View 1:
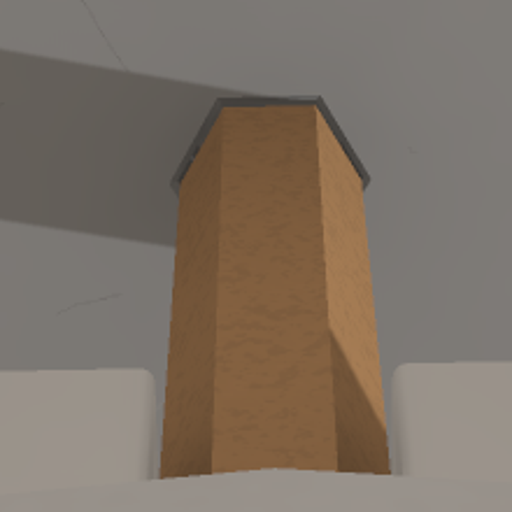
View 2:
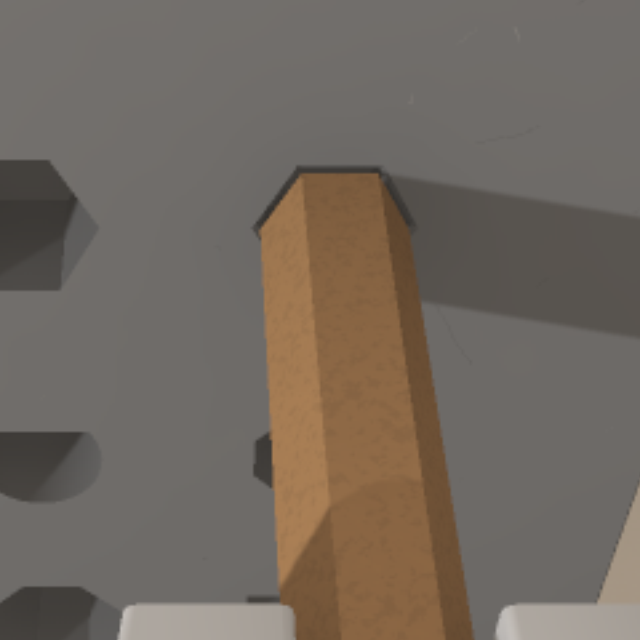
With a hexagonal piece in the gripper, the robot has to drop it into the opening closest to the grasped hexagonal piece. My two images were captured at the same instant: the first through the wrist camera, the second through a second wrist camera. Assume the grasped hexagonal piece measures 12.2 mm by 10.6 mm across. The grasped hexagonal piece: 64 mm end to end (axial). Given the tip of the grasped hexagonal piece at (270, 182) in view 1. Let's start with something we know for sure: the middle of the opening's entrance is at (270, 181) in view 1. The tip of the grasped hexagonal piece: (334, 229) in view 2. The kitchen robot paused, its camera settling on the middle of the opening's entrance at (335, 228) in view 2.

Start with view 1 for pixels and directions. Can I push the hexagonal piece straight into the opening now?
Yes. It's lined up and straight, so slide it straight in.
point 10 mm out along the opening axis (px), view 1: (270, 237)
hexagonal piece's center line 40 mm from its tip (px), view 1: (274, 448)
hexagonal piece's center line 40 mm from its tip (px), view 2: (374, 608)
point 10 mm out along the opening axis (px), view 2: (343, 306)
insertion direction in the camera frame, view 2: [0.00, -0.78, 0.62]
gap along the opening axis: 0 mm
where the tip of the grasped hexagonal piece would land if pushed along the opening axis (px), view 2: (334, 228)
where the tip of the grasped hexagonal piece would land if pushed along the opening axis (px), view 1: (270, 181)
